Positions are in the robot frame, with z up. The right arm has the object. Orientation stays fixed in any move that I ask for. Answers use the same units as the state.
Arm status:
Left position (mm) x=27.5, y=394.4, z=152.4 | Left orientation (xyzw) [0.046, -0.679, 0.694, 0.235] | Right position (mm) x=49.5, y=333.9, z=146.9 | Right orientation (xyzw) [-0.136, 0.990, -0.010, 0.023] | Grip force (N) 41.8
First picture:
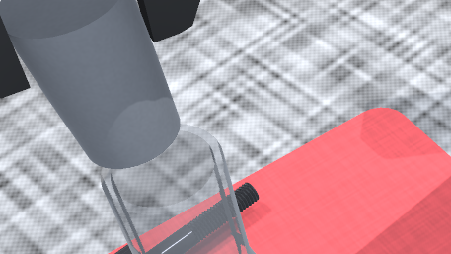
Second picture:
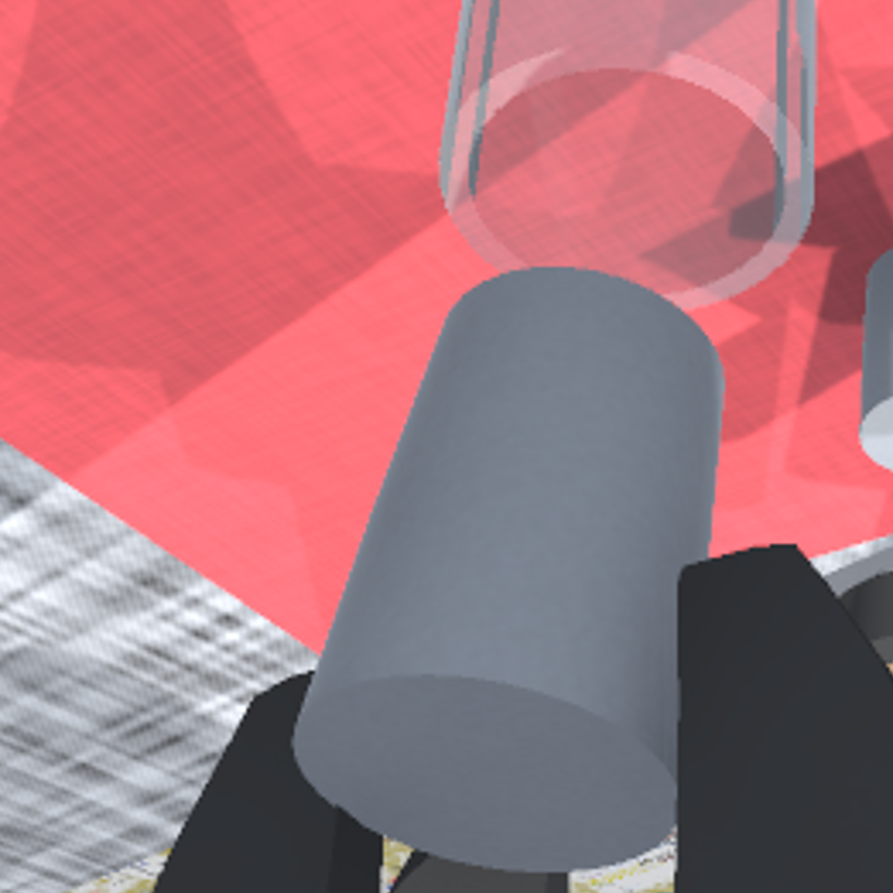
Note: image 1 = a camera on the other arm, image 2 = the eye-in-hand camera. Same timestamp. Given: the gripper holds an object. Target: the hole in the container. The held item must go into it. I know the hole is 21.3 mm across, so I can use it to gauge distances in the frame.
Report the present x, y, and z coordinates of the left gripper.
x=27.5, y=394.4, z=152.4
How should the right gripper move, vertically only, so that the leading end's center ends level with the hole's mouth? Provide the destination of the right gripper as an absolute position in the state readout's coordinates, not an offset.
x=49.5, y=333.9, z=133.9
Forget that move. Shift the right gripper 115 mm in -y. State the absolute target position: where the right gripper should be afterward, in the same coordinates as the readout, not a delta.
x=49.5, y=218.9, z=146.9
